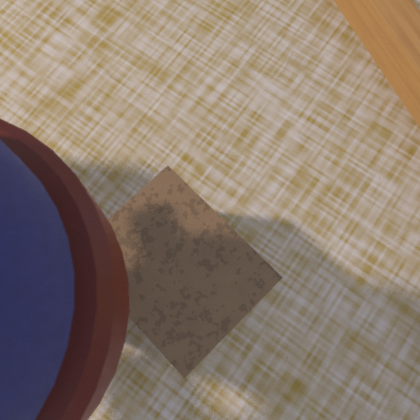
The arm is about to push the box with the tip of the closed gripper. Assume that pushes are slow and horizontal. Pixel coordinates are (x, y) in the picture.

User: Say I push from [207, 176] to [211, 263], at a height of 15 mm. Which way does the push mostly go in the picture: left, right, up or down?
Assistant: down

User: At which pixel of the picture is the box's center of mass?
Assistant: [176, 273]

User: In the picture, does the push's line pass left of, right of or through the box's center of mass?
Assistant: Right of it

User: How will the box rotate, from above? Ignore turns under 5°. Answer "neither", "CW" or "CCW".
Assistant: CW
